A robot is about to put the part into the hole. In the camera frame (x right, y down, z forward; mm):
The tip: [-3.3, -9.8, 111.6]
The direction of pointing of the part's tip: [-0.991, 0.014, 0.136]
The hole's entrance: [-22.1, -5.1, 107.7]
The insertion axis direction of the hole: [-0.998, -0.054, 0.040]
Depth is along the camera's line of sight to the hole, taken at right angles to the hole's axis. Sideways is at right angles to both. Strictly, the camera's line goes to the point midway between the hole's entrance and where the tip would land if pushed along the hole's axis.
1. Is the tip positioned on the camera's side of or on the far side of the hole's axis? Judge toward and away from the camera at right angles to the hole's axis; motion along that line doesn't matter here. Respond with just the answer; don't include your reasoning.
Far side
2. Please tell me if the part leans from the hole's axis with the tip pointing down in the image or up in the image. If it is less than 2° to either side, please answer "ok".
Down
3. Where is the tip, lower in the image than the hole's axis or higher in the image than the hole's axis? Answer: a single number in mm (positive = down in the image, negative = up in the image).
-5.4
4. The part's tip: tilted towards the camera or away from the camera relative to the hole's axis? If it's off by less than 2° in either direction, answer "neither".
Away
